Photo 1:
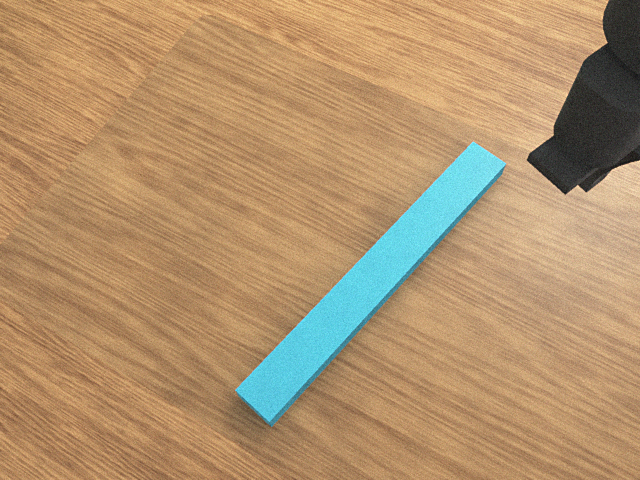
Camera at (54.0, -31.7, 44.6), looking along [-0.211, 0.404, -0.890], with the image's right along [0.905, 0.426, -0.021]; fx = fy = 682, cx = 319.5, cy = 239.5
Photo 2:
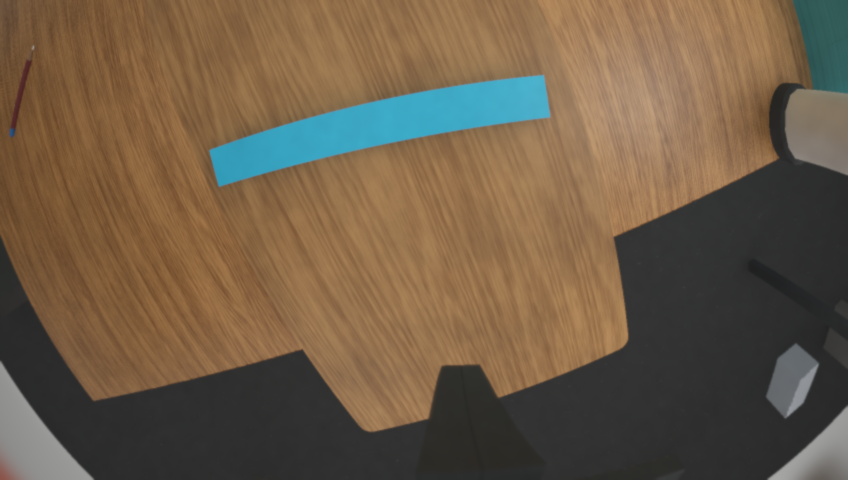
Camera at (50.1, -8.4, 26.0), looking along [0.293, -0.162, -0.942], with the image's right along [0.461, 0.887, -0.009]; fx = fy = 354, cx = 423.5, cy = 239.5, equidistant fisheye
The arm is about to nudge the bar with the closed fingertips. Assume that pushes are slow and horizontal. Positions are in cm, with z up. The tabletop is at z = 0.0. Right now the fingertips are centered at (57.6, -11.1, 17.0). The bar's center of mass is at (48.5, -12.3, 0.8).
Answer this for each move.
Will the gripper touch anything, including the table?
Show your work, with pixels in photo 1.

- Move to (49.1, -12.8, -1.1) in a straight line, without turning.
Path of the gripper's tip: (588, 180) to (383, 291)
Height above the table: 17.0 cm to -1.1 cm
After 17.2 cm, a finger hits the bar at (395, 281).
Answer: Yes
